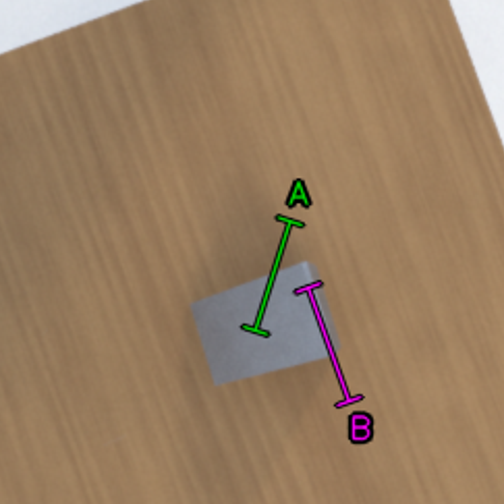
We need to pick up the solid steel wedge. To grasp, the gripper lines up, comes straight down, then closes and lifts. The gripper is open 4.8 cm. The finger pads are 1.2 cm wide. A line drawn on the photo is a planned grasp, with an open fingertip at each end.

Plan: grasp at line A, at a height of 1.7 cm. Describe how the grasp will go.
A finger hits the solid steel wedge on the way in.
